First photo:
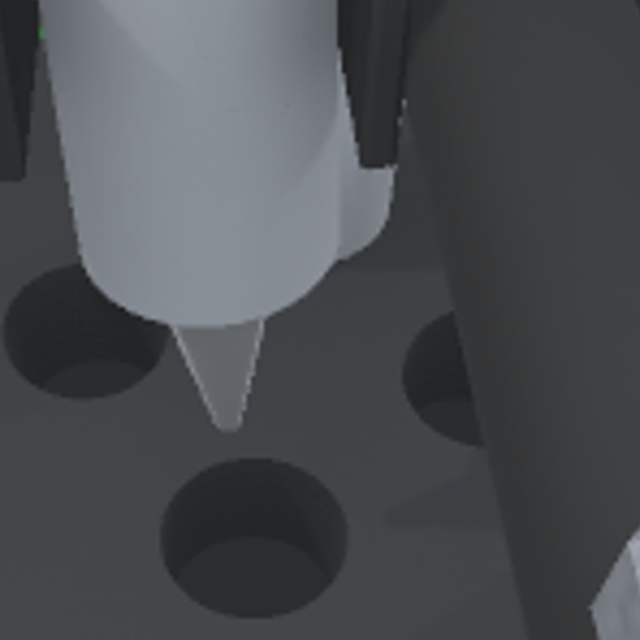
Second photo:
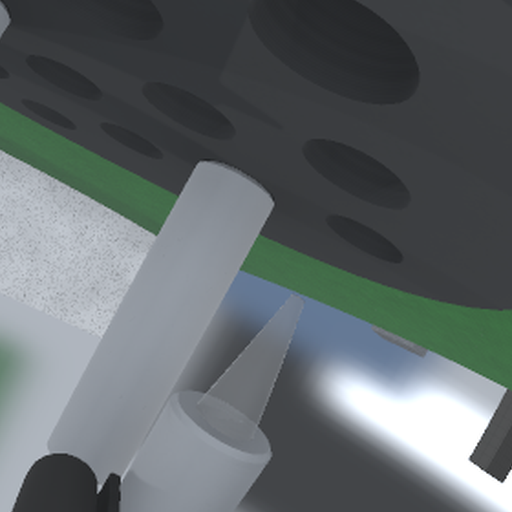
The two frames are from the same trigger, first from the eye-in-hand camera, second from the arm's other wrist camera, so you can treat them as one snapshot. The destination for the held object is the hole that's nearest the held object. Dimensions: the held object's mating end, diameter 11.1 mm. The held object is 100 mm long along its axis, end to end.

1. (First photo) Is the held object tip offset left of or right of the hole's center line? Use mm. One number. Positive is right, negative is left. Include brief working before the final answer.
Leading end at (228, 421), hole at (254, 536)
Gap along the axis ≈ 21.0 mm
Pushed straight in, it lands at (229, 508)
Its miss has a component of 24.6 px left
Scale that way ≈ 9.96 px/mm
Offset = 24.6 / 9.96 = 2.5 mm
Answer: -2.5
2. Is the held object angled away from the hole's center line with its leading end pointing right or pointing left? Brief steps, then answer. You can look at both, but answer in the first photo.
Leading end at (228, 421)
30 mm back along its center line: (205, 185)
If it were straight, that would be at (225, 237)
The difference has a component of 21.5 px left
At about 13.8 px/mm, that's 21.5 / 13.8 = 1.6 mm
Its back end leans asin(1.6 / 30) = 3° that way, so its leading end points right
Answer: Right
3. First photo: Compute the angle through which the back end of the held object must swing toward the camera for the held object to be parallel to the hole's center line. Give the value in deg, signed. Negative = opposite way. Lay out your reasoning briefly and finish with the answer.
Leading end at (228, 421)
30 mm back along its center line: (205, 185)
If it were straight, that would be at (225, 237)
The difference has a component of 55.7 px away from the camera
At about 10.71 px/mm, that's 55.7 / 10.71 = 5.2 mm
Its back end leans asin(5.2 / 30) = 10° that way, so its leading end points toward the camera
Answer: +10
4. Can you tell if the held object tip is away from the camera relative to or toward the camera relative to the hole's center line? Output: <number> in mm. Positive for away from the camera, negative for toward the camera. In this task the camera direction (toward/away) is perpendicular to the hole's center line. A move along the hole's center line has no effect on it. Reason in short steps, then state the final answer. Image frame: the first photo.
The first photo: leading end at (228, 421), hole at (254, 536)
The second photo: leading end at (298, 297), hole at (355, 175)
Let g be the gap along the axis, d the offset away from the first photo's camera, and s the offset to the right in the first photo
s ≈ -2.5 mm
In the first photo it looks 10.7 mm out along the axis: 0.37 g + 0.93 d + 0.02 s = 10.7
In the second photo it looks 21.1 mm out along the axis: 0.93 g + 0.33 d - 0.14 s = 21.1
Solving: g = 21.2 mm, d = 3.1 mm
Answer: +3.1
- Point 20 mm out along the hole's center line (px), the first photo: (256, 458)
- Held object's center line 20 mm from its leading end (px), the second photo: (236, 401)
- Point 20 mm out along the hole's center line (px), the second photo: (298, 285)
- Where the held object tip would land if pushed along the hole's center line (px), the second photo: (357, 185)
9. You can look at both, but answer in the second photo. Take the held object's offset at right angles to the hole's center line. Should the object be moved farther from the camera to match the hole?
No
